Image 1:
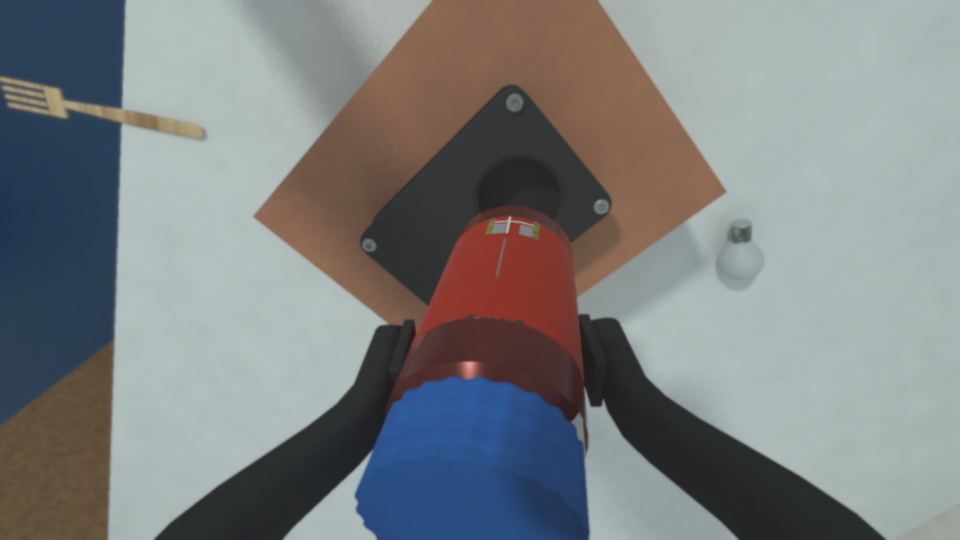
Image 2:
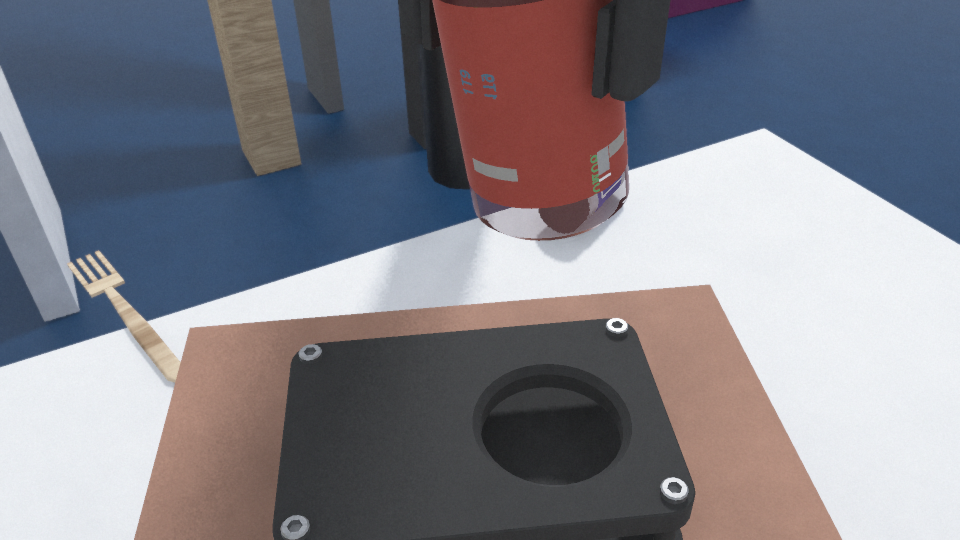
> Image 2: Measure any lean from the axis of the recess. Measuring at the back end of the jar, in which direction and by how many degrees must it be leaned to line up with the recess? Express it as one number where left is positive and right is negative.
-8°
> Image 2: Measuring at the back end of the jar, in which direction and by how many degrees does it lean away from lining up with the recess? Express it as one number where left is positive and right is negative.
+8°
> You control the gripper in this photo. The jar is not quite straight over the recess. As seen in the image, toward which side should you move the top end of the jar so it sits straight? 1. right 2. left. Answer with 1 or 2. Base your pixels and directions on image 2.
1
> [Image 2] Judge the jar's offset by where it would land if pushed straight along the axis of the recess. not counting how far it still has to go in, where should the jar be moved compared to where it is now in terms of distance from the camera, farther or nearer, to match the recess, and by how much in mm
nearer, 7 mm
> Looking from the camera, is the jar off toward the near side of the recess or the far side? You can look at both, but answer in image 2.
Far side
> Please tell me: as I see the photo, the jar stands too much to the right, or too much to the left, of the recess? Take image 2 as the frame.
Too much to the left
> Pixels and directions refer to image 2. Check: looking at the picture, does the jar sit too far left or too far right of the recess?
Too far left
